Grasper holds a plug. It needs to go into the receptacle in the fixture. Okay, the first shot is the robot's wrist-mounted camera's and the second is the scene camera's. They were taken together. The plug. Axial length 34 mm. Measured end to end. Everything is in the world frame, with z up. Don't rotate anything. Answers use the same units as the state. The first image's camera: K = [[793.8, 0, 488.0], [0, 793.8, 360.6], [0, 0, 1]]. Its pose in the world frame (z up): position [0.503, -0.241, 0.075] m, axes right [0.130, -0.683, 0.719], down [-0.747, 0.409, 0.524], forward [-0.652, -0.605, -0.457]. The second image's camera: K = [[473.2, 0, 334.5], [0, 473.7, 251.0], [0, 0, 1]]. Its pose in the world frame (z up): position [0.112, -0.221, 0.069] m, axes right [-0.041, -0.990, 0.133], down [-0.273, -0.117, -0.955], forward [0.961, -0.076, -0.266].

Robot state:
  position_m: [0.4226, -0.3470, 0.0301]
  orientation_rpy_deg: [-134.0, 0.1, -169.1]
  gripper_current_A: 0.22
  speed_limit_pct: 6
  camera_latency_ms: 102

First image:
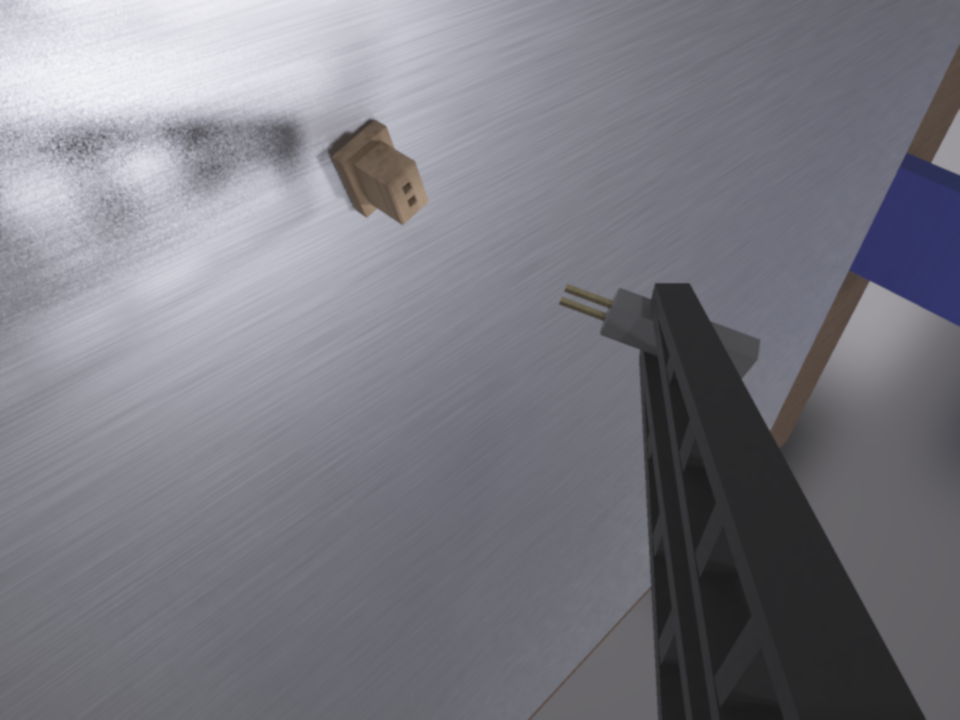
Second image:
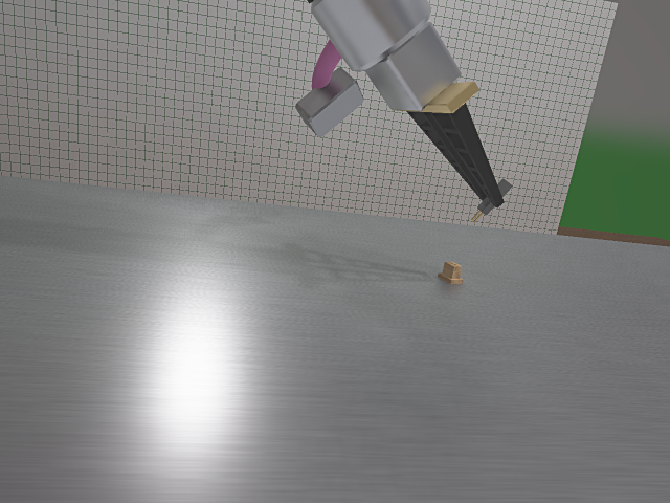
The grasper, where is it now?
[0.4226, -0.3470, 0.0301]
